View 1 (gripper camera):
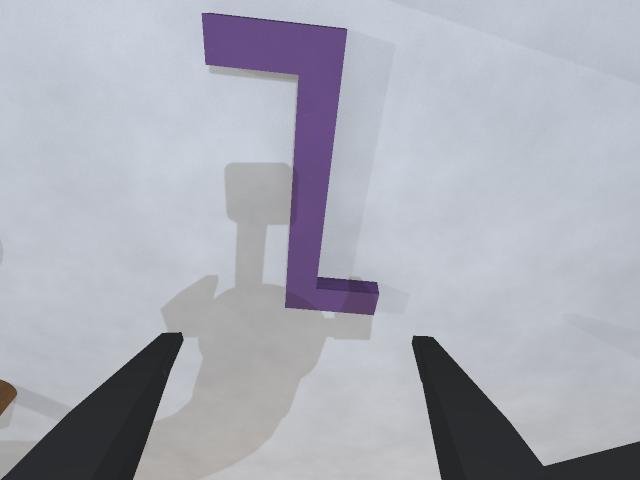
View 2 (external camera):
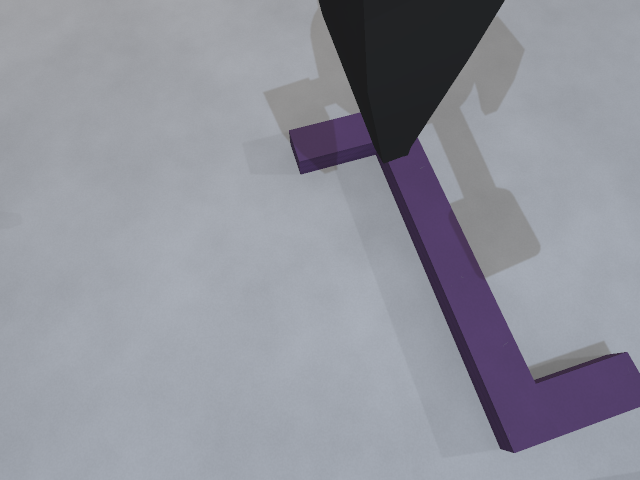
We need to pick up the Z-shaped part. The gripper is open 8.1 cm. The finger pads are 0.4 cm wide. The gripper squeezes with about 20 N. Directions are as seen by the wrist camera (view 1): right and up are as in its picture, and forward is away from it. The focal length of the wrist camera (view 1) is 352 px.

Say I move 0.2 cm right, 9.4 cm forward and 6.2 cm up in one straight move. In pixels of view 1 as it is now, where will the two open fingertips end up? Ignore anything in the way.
(245, 194) and (376, 195)

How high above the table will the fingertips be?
-0.7 cm

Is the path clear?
No

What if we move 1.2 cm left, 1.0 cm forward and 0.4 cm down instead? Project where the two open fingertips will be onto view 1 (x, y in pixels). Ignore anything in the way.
(161, 337) and (372, 340)

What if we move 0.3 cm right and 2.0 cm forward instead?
(209, 322) and (406, 325)

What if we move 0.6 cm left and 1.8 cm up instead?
(164, 283) and (393, 286)

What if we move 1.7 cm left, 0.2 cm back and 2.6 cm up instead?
(132, 263) and (364, 265)

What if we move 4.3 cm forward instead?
(218, 311) and (388, 313)

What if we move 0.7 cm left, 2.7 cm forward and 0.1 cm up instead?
(191, 316) and (379, 319)

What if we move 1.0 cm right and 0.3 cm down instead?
(211, 343) and (441, 346)
